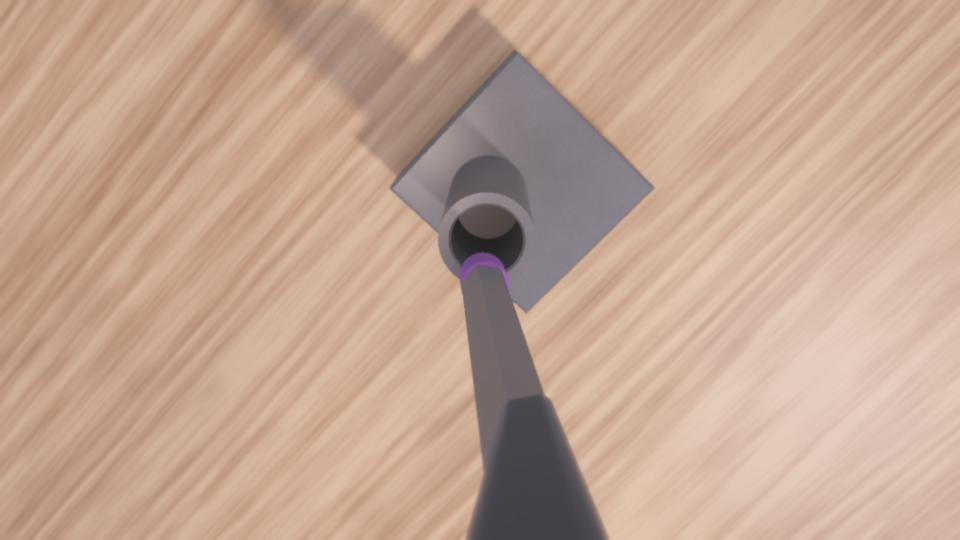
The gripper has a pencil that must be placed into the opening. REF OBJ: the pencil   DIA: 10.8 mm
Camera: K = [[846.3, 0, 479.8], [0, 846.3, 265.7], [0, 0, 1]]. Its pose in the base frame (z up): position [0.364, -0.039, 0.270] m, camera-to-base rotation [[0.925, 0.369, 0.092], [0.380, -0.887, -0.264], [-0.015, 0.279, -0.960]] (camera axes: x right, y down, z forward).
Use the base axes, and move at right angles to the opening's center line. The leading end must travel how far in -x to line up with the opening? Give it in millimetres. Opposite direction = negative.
2
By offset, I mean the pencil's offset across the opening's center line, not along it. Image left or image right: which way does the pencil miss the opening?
Image left
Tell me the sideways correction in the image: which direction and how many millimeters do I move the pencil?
Right, 1 mm
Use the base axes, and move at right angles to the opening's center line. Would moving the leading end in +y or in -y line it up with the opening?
+y
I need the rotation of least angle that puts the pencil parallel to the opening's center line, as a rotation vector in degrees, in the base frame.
[5, -2, 0]
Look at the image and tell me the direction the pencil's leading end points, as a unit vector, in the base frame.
[-0.03, -0.09, -1.00]
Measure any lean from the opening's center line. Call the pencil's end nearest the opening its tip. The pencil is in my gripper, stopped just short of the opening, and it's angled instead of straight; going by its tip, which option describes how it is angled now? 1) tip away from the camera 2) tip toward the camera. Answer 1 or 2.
1
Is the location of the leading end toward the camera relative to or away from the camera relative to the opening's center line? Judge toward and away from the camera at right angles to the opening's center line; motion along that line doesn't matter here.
away
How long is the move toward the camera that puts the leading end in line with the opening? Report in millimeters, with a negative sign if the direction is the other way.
8
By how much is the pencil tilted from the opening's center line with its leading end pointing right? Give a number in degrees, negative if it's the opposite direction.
-4
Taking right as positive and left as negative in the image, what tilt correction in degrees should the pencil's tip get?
4°
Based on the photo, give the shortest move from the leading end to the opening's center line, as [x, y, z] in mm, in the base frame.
[-2.1, 7.8, 0.0]
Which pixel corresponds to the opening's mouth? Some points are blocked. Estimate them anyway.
(486, 240)
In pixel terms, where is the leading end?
(482, 274)
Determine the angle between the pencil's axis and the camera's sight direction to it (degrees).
13 degrees
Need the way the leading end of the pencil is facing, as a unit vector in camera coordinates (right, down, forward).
[-0.05, -0.21, 0.98]
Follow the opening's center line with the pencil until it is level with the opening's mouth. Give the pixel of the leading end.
(482, 273)
